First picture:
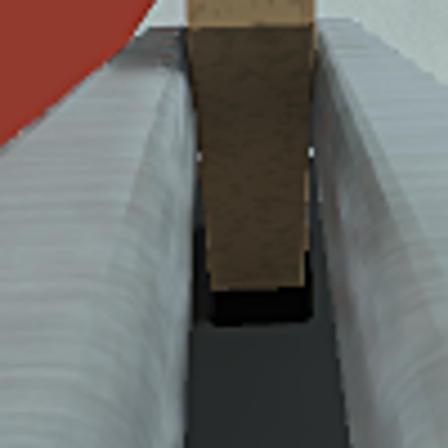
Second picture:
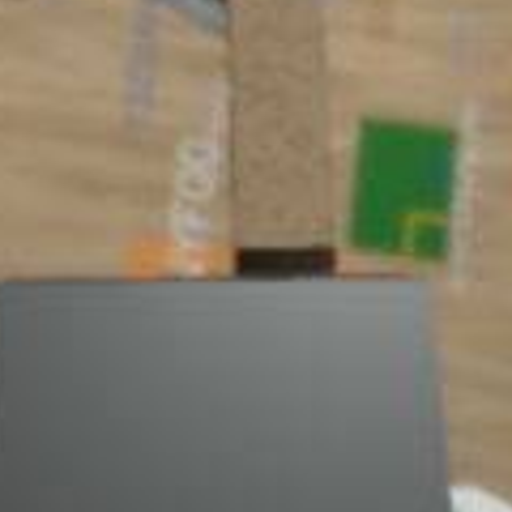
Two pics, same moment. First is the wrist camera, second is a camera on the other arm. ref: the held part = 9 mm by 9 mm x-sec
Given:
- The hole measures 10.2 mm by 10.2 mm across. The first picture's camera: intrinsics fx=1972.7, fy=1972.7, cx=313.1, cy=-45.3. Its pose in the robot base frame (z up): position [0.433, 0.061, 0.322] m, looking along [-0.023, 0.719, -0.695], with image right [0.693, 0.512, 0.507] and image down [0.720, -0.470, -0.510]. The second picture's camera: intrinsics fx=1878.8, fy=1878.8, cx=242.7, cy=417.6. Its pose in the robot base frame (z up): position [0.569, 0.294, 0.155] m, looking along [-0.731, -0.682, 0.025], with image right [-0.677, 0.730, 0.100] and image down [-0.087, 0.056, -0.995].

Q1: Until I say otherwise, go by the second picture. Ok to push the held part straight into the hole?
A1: Not yet. Shift the held part 2 mm to the left. Then slide it straight in.
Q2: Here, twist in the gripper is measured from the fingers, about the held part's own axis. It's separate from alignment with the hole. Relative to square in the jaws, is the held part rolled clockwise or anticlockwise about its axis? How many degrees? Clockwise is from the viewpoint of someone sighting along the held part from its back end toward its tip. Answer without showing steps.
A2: 0 deg
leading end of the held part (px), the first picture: (255,243)
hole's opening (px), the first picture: (258,273)
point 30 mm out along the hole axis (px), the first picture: (253,165)
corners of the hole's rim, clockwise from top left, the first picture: (205,226), (307,221), (313,321), (208,327)
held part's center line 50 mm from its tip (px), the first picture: (250,28)
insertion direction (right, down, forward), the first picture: [-0.01, 0.45, 0.89]
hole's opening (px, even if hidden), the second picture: (269,319)
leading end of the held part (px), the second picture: (284,276)
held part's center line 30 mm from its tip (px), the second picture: (273,25)
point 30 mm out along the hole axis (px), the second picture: (259,62)
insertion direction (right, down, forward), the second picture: [0.02, 0.85, -0.53]
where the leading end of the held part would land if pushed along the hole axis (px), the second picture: (286,320)
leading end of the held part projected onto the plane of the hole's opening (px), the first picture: (256,258)
